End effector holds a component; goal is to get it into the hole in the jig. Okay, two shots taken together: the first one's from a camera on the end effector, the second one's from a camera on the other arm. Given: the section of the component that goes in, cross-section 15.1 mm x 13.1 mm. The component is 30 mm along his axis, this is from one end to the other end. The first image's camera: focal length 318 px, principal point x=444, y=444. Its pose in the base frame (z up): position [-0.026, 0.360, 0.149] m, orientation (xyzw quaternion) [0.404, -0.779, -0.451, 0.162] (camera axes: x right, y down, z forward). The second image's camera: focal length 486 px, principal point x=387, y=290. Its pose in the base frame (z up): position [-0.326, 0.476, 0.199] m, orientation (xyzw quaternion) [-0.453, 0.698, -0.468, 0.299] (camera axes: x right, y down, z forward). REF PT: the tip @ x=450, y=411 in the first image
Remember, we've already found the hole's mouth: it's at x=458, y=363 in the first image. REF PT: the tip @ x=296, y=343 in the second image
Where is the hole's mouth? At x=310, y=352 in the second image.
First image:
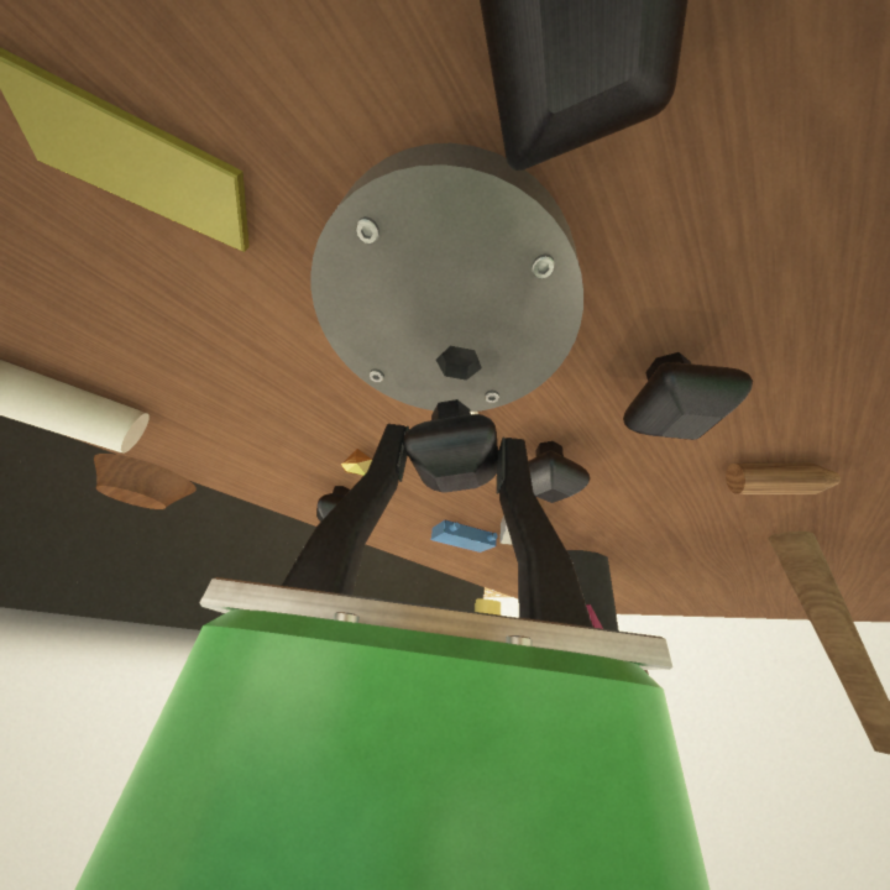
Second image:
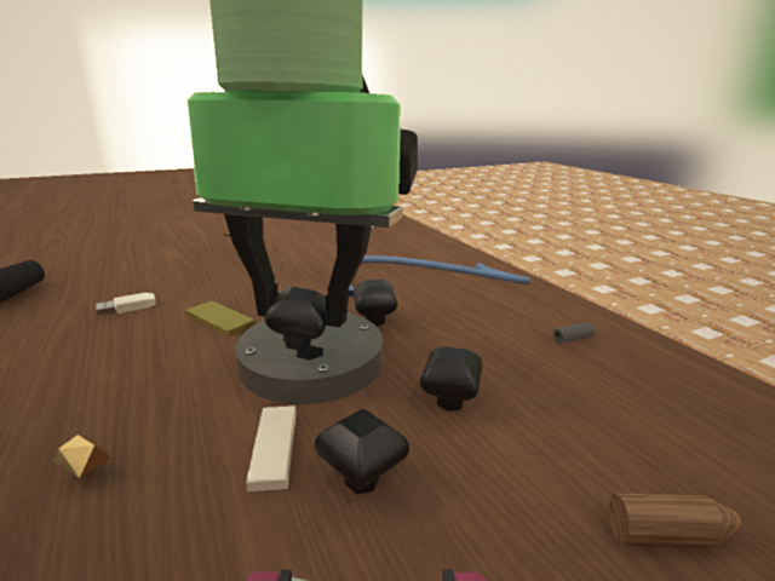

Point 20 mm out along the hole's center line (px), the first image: x=453, y=405
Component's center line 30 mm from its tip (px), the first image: x=457, y=482
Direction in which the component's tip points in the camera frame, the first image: [-0.07, -0.84, 0.54]
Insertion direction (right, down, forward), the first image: [0.11, -0.83, 0.54]
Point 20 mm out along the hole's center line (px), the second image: x=308, y=321
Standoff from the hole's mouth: 0.0123 m
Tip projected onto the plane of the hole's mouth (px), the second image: x=298, y=363
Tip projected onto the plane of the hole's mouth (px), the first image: x=453, y=387
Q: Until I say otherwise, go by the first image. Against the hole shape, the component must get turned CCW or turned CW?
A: CW
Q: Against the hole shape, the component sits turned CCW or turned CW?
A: CCW
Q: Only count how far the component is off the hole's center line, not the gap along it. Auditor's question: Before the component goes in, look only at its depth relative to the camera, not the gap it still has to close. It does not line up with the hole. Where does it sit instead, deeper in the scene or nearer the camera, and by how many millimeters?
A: Deeper in the scene, 12.8 mm
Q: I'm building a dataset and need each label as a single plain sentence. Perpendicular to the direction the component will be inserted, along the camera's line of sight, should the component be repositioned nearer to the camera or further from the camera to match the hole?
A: It should be repositioned nearer to the camera.
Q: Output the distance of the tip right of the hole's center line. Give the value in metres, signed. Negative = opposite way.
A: -0.0008
